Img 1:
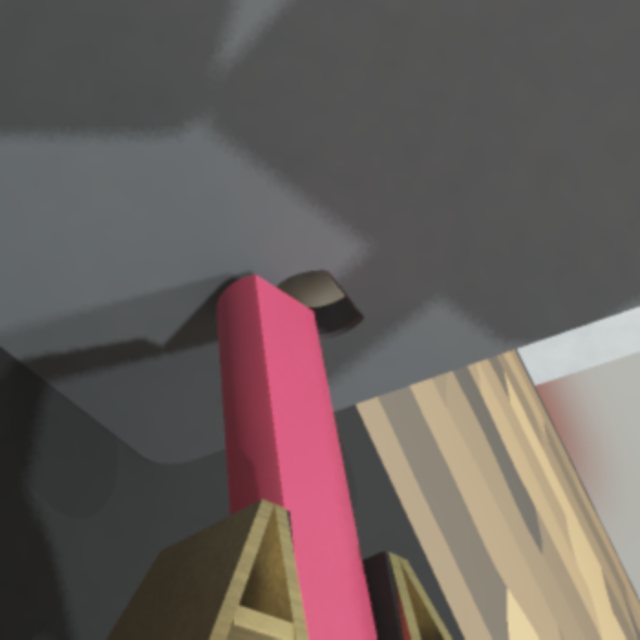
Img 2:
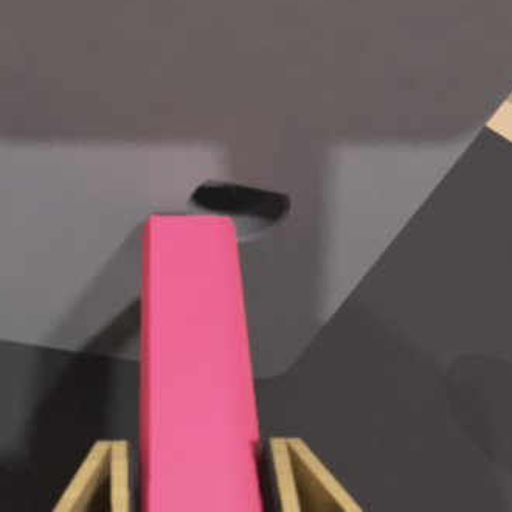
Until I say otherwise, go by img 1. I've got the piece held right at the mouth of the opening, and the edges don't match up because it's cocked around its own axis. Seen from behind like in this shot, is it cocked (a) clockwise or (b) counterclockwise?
b
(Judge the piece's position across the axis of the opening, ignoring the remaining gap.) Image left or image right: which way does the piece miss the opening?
Image left
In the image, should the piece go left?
No
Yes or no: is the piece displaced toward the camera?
Yes
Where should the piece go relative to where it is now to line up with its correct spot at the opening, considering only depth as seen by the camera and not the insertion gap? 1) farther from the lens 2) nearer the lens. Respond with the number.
1
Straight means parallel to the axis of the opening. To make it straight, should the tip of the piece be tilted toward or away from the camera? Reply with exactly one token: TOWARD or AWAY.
TOWARD
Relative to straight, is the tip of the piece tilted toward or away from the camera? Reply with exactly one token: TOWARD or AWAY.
AWAY
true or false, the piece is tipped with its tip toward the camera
false
